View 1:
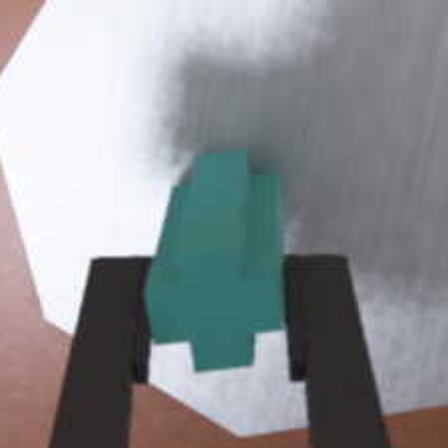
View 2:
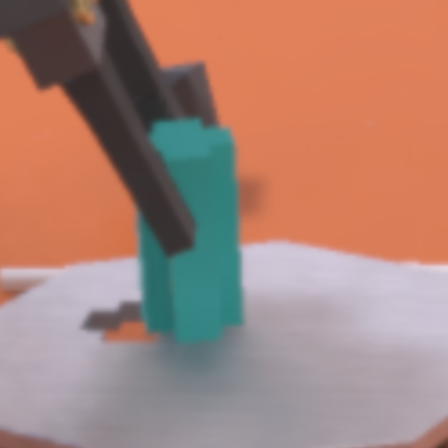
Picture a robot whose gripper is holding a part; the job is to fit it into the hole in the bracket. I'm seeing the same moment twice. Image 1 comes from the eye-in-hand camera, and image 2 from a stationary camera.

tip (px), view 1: (228, 202)
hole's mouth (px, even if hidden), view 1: (216, 256)
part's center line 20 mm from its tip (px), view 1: (220, 262)
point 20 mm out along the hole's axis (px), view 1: (199, 321)
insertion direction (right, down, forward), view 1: [0.06, -0.20, 0.98]
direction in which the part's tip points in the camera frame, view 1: [0.01, -0.21, 0.98]
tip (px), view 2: (193, 320)
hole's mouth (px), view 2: (137, 321)
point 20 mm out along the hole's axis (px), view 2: (131, 210)
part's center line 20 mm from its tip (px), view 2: (186, 211)
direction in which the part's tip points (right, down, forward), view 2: [0.07, 0.89, 0.45]
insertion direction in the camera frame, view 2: [0.05, 0.92, 0.40]
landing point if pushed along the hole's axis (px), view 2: (193, 324)
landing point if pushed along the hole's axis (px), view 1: (228, 200)
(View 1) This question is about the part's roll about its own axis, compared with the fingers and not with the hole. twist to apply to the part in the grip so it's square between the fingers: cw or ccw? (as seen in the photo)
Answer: cw
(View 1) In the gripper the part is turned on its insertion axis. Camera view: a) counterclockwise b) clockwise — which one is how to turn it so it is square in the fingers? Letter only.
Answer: b
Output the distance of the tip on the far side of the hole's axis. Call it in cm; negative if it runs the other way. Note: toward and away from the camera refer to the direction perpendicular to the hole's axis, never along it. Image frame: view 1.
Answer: -0.96
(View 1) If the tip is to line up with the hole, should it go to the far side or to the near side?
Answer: far side
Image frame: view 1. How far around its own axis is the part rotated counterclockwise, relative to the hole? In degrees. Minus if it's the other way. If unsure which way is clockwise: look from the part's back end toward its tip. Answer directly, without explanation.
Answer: 18
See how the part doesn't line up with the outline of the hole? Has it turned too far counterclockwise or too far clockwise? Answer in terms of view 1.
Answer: counterclockwise
